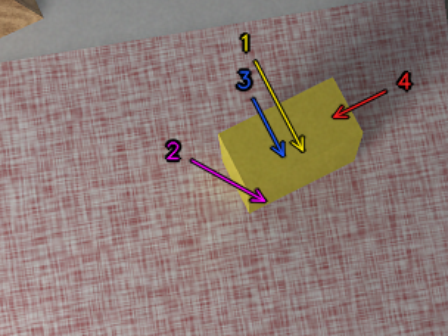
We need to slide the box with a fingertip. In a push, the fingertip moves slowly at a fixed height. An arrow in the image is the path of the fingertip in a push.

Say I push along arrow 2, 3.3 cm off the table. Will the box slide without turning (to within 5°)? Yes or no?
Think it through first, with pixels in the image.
The push goes from (191, 160) to (264, 200).
In the image, it goes mostly right.
The center of mass is at (289, 147).
The push's line passes below the center of mass.
Pushing right, below the center of mass, turns it counterclockwise.
Answer: No
